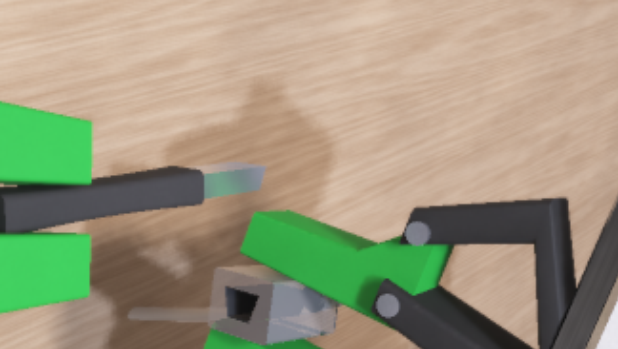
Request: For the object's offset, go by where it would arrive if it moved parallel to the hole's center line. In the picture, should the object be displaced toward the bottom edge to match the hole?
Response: Yes
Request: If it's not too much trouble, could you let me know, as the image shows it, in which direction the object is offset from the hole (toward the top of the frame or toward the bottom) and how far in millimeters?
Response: Toward the top of the frame, 25 mm
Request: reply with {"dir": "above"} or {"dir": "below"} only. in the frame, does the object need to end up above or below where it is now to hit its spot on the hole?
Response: {"dir": "below"}
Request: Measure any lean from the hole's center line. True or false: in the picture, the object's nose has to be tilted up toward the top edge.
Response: False
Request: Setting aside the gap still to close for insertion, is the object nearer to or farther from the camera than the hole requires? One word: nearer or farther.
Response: nearer
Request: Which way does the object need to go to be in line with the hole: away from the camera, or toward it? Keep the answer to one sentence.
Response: It needs to go away from the camera.
